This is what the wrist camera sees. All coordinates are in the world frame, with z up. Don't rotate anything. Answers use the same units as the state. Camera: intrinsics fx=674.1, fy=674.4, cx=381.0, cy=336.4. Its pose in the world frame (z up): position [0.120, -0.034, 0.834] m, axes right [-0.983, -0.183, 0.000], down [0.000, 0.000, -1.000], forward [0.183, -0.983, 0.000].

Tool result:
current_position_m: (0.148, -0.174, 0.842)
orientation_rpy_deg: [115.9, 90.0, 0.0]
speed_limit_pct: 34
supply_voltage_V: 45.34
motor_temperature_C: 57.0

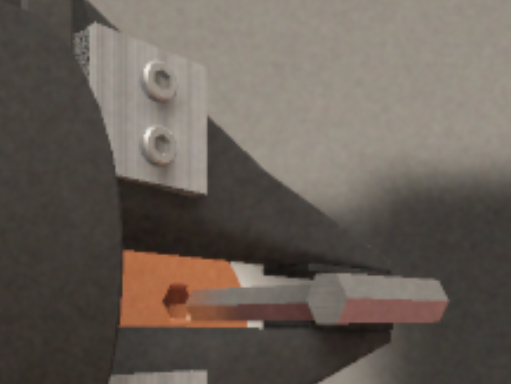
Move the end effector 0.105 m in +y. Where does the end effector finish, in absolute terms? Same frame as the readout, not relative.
(0.148, -0.069, 0.842)

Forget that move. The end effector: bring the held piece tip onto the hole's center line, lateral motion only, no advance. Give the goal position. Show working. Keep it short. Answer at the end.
Now at (0.148, -0.174, 0.842)
Move by (-0.002, -0.005, 0.001)
x: 0.148 - 0.002 = 0.146
y: -0.174 - 0.005 = -0.179
z: 0.842 + 0.001 = 0.843
Final answer: (0.146, -0.179, 0.843)
